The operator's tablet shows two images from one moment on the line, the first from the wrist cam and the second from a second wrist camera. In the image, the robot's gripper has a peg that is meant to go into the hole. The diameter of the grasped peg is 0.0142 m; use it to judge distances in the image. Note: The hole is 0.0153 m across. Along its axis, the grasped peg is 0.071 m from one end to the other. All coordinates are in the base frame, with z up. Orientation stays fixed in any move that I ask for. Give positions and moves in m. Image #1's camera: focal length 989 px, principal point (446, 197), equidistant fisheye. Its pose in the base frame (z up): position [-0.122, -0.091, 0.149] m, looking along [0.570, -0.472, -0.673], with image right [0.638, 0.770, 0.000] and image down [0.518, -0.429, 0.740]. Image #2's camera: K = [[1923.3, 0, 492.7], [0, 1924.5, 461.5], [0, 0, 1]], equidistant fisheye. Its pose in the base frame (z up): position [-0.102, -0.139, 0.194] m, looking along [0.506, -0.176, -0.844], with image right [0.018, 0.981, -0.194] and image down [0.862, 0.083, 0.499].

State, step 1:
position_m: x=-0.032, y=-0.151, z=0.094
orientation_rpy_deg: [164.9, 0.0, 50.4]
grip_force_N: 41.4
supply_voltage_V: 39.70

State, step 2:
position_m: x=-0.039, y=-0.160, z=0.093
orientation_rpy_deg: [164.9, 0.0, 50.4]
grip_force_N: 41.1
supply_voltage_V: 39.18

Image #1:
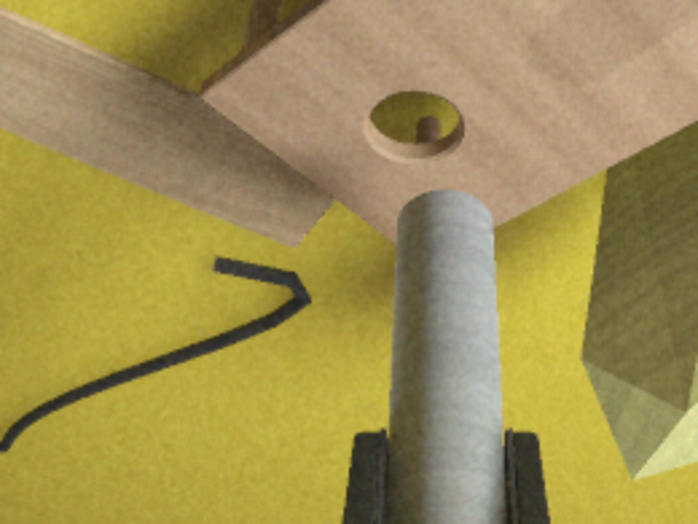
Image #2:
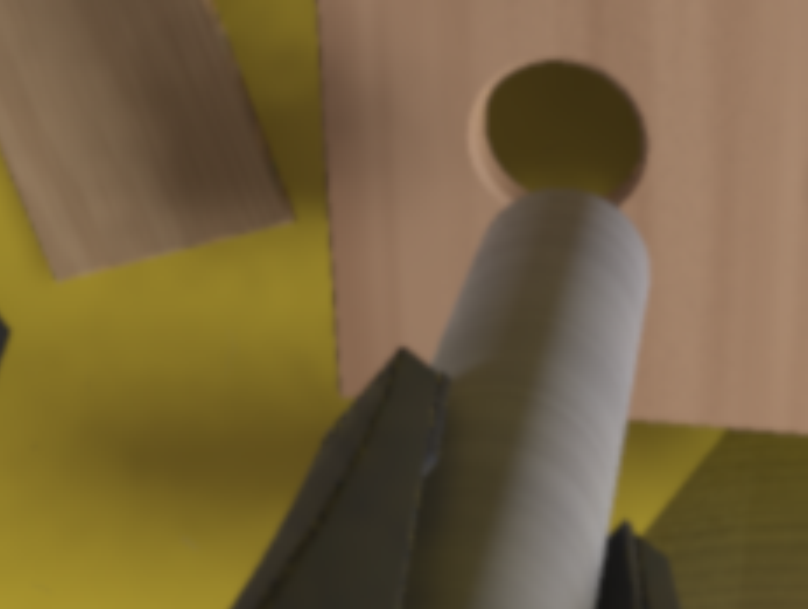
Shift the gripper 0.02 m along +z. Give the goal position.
x=-0.039, y=-0.160, z=0.113

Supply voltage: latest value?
39.18 V

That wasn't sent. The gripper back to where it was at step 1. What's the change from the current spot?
x=0.007, y=0.009, z=0.001

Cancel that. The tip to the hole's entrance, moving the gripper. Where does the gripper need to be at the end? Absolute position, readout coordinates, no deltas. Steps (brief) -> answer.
Now at x=-0.039, y=-0.160, z=0.093
Move by x=-0.003, y=-0.004, z=-0.019
x: -0.039 - 0.003 = -0.042
y: -0.160 - 0.004 = -0.164
z: 0.093 - 0.019 = 0.074
=> x=-0.042, y=-0.164, z=0.074
